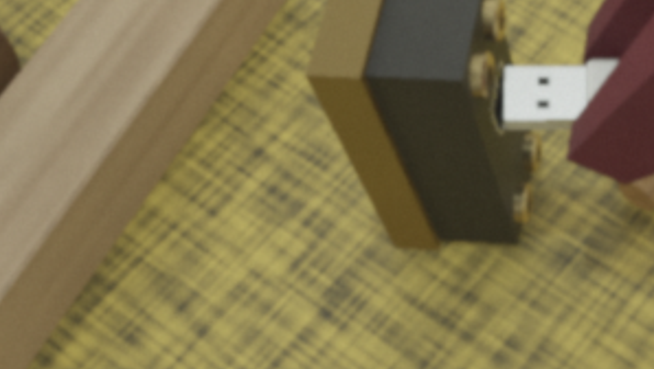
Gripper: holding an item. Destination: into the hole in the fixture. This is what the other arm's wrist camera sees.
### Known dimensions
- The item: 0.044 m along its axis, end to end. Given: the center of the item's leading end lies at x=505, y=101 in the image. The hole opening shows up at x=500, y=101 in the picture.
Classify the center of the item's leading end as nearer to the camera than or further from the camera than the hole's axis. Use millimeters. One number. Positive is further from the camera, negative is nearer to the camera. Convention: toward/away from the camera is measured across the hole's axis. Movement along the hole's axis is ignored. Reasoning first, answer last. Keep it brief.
Tip at x=505, y=101, hole at x=500, y=101
Gap along the axis ≈ 3.2 mm
Pushed straight in, it lands at x=484, y=100
Its miss has a component of 16.8 px nearer to the camera
Scale that way ≈ 1.63 px/mm
Offset = 16.8 / 1.63 = 10.3 mm
So: -10.3
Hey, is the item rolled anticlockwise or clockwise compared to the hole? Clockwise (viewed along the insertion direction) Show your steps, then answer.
Across its tip, its midline runs from x=505, y=127 to x=506, y=76
Matched to the hole, that would run from x=504, y=124 to x=507, y=79
So it's rolled about 14° anticlockwise
So: anticlockwise
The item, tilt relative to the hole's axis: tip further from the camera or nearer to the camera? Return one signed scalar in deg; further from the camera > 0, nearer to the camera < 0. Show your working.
Tip at x=505, y=101
10 mm back along its center line: x=574, y=101
If it were straight, that would be at x=573, y=105
The difference has a component of 1.6 px further from the camera
At about 1.24 px/mm, that's 1.6 / 1.24 = 1.3 mm
Its back end leans asin(1.3 / 10) = 7° that way, so its tip points nearer to the camera
So: -7
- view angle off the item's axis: 84 degrees
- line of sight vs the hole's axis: 76 degrees
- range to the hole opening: 19.8 cm
